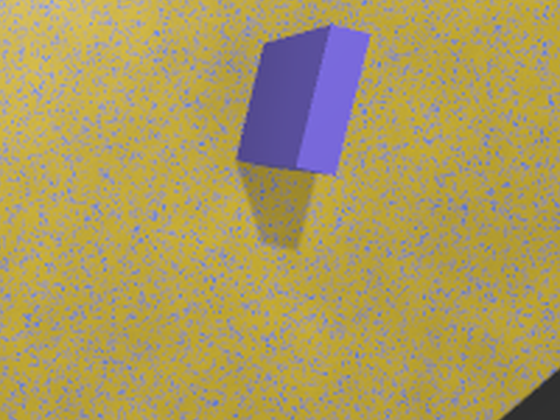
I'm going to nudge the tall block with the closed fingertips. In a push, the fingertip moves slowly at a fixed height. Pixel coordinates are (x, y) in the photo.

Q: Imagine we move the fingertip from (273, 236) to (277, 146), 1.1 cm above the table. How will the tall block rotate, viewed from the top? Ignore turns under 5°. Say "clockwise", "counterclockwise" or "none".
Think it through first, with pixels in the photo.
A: In the photo, it goes mostly up.
The center of mass is at (296, 103). Projected to the push's height, it's at (274, 104).
The push's line passes through the center of mass.
Pushing up, through the center of mass, slides it with almost no turn.
Answer: none
